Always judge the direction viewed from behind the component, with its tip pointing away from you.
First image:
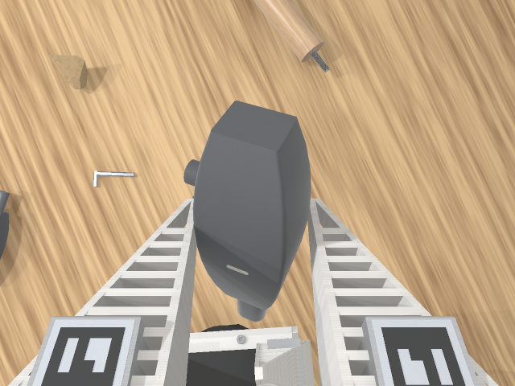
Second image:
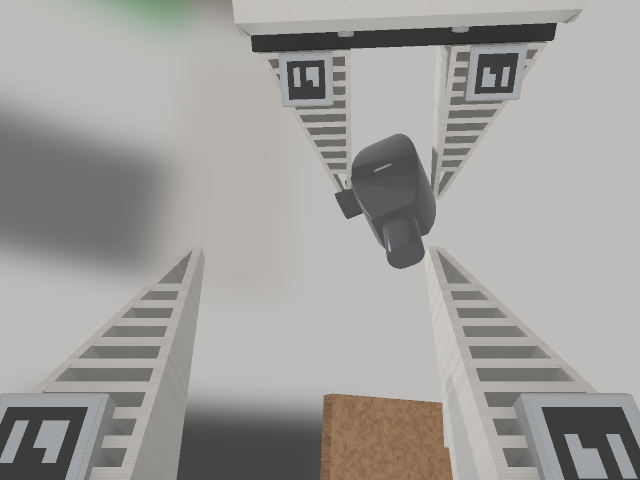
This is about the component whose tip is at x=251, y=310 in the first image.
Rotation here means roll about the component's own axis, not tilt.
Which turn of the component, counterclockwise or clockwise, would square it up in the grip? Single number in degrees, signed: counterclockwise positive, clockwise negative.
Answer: 24
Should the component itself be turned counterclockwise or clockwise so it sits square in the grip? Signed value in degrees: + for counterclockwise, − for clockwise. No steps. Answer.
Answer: 24
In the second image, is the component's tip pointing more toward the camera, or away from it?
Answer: Toward
